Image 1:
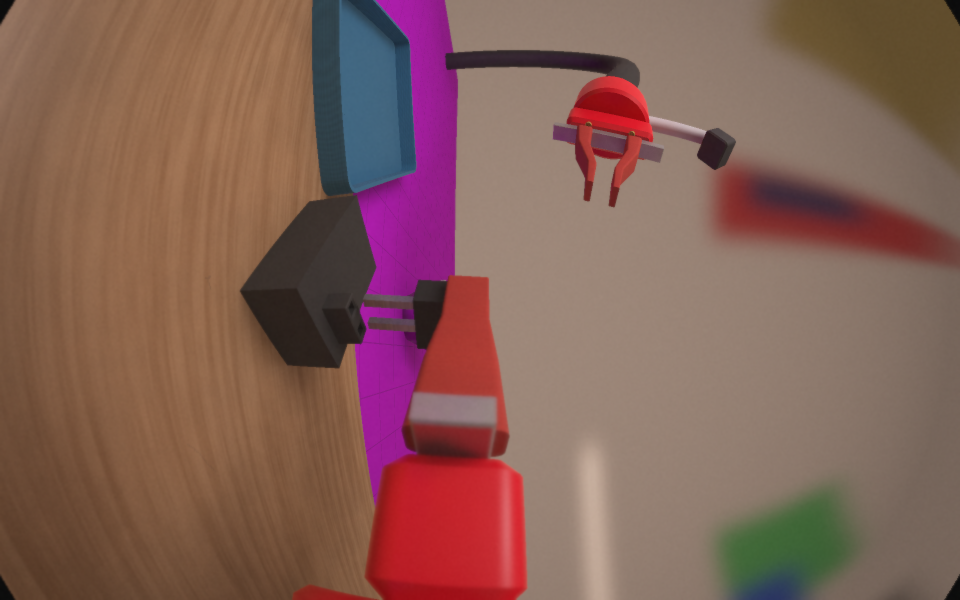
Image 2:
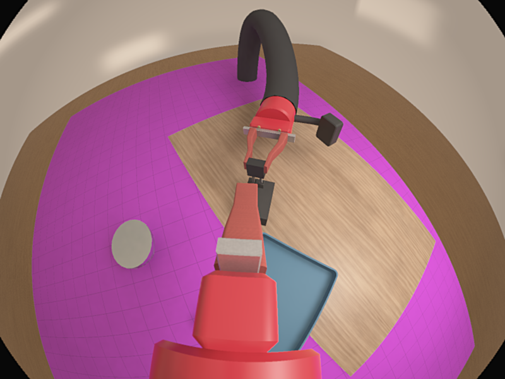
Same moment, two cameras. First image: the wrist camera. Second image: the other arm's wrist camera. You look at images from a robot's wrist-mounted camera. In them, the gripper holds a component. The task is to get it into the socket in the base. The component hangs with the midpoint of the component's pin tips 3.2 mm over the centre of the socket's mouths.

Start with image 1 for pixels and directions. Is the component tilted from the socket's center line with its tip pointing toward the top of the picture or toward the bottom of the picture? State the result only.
Up
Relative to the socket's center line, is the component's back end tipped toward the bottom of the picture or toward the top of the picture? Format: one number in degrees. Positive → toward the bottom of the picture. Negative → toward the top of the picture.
4.1
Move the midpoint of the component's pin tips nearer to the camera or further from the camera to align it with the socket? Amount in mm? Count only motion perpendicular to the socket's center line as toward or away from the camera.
3 mm nearer
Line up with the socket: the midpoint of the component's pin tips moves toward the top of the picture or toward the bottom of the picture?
Down
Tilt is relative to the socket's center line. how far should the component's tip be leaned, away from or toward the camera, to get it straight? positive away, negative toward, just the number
+4.3°
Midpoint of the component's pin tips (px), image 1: (367, 311)
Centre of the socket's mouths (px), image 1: (357, 319)
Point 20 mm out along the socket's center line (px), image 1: (404, 318)
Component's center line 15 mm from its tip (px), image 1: (402, 314)
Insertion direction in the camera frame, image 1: [-1.00, 0.02, 0.05]
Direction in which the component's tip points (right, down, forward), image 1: [-1.00, -0.05, -0.02]
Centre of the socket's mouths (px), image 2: (257, 181)
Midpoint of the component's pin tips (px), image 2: (257, 182)
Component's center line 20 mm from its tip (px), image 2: (256, 174)
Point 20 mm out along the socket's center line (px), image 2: (258, 173)
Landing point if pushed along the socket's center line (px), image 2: (257, 183)
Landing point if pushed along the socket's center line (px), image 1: (359, 311)
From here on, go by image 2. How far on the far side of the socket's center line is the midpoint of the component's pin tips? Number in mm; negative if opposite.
-4
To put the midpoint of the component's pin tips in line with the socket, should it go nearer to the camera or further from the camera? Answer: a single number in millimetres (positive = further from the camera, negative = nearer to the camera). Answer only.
4
